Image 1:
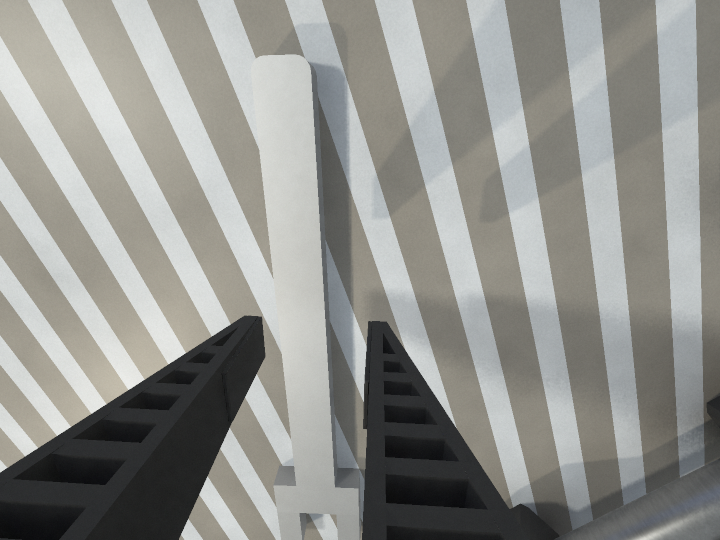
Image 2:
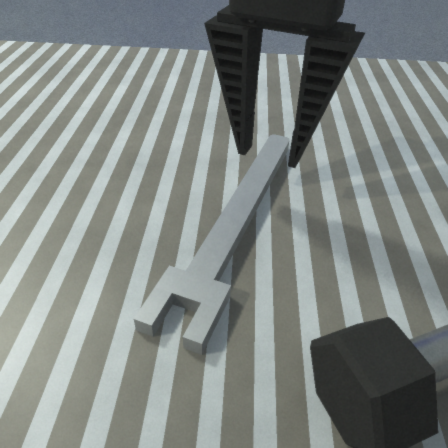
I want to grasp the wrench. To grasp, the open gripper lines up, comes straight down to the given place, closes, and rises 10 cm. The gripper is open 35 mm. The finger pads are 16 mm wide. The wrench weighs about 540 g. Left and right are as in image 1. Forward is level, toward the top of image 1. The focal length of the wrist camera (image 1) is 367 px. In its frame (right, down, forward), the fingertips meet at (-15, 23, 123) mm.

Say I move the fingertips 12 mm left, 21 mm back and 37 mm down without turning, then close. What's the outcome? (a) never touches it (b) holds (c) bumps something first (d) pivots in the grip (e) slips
b

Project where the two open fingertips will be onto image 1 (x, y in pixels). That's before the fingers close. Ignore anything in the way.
(267, 332) and (343, 335)

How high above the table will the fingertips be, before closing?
6 mm

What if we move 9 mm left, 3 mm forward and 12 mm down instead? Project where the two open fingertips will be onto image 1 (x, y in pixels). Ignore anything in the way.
(249, 310) and (344, 314)

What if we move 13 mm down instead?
(274, 317) and (368, 321)
